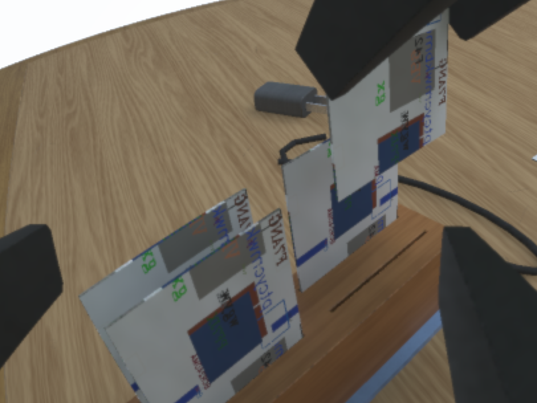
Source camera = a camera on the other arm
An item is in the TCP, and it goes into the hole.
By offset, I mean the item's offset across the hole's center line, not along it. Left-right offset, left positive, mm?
-4.8 mm
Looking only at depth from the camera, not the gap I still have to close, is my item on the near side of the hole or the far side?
It's on the far side.
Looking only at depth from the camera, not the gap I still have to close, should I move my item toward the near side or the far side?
Toward the near side.
